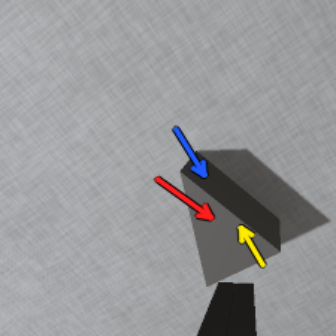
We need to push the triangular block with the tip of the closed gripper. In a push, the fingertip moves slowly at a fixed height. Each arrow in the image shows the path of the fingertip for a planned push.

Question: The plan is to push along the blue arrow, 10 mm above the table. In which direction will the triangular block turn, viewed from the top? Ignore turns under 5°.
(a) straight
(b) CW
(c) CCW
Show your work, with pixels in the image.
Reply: The push goes from [175, 129] to [204, 175].
In the image, it goes mostly down.
The center of mass is at [227, 222]. Projected to the push's height, it's at [230, 213].
The push's line passes through the center of mass.
Pushing down, through the center of mass, slides it with almost no turn.
Answer: a
